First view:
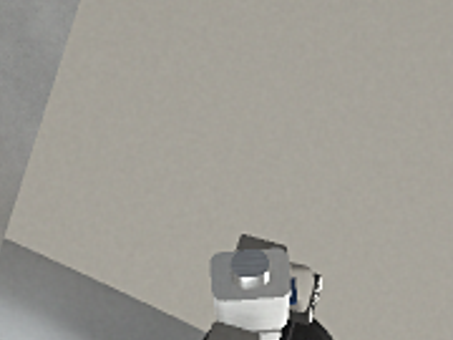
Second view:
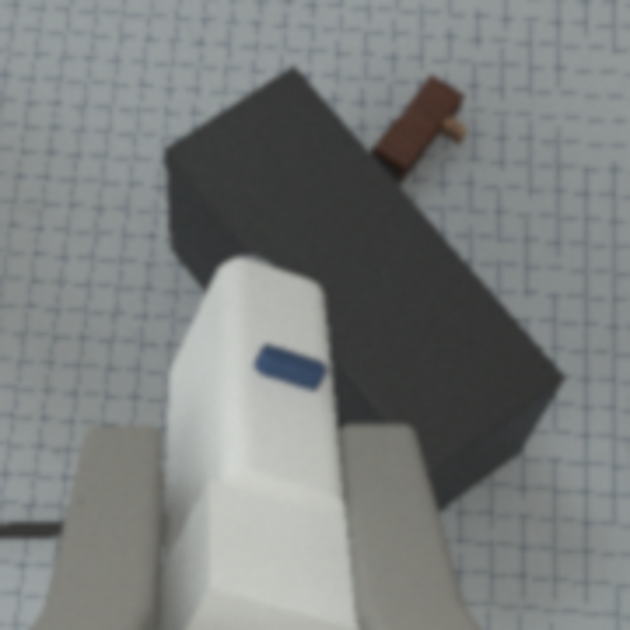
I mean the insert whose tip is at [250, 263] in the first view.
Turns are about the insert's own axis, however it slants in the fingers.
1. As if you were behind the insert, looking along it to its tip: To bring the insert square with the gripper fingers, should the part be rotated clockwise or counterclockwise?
Counterclockwise
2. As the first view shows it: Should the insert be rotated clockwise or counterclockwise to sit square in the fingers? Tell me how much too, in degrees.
Clockwise, 22°
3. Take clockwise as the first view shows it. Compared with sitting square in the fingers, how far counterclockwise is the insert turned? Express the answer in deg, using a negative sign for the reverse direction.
22
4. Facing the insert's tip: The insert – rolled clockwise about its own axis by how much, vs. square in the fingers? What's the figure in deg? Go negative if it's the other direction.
-22
